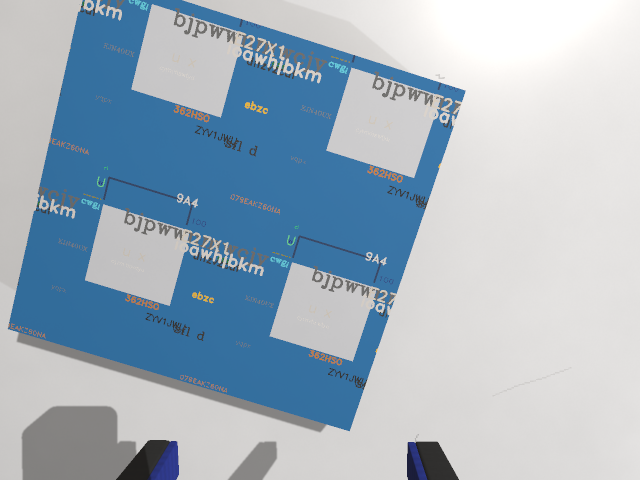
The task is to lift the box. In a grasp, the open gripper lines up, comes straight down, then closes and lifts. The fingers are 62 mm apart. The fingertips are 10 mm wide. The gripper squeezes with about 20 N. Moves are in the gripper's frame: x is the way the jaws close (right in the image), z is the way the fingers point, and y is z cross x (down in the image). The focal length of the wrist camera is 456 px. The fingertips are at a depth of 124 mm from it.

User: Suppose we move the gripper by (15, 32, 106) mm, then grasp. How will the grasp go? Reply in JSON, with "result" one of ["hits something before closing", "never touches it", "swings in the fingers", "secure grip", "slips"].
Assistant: {"result": "hits something before closing"}
